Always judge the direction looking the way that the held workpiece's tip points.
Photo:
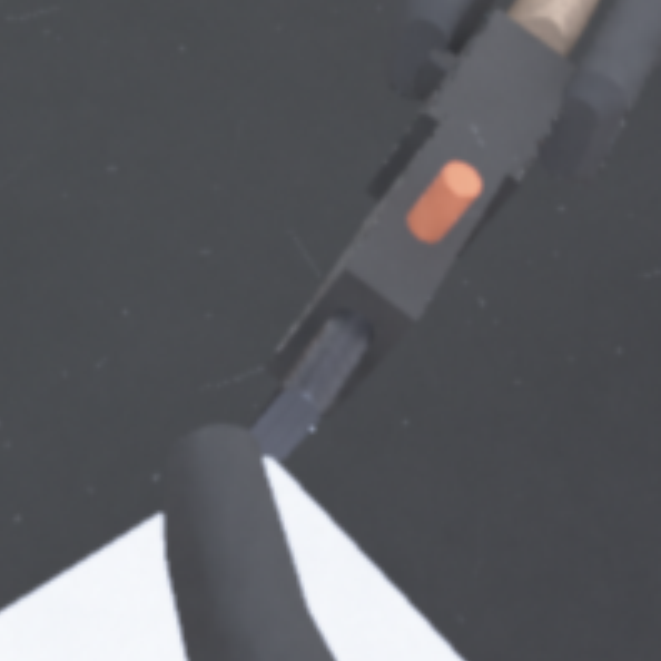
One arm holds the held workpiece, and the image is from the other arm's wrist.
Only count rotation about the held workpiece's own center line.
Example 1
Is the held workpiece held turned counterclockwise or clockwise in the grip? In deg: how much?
12° counterclockwise
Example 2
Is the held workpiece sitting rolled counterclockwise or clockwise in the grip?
Counterclockwise
